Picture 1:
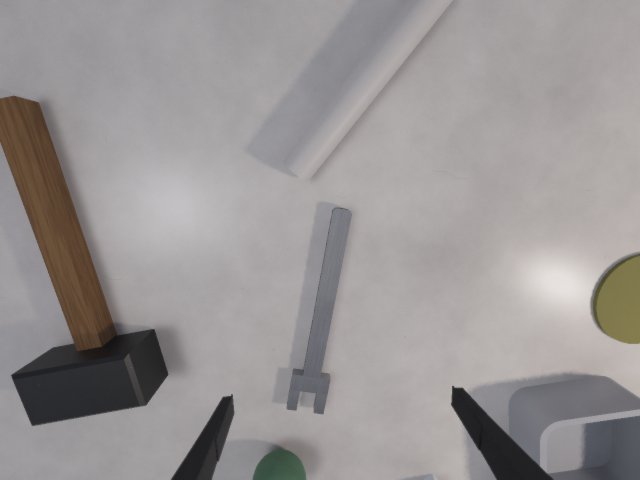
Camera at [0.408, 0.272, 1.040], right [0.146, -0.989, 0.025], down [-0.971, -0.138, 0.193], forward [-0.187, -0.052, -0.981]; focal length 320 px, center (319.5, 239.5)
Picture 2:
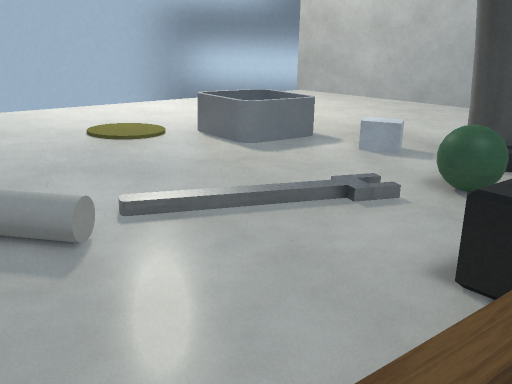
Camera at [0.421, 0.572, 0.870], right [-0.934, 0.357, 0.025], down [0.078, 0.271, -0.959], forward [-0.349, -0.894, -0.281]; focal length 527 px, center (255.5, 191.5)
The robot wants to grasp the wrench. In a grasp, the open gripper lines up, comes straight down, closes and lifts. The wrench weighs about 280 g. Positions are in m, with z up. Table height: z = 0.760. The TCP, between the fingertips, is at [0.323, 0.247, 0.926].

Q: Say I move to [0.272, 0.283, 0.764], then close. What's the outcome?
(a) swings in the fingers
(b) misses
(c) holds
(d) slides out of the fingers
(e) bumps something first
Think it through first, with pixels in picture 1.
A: Open fingertips: [232, 325] and [327, 321]
Their height above the table: 0.004 m
Way in: a finger hits the wrench at [327, 320].
Answer: e

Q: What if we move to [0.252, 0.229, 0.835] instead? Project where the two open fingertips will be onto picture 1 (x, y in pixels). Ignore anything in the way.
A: [279, 404] and [400, 400]

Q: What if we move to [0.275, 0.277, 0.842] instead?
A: [213, 374] and [342, 369]
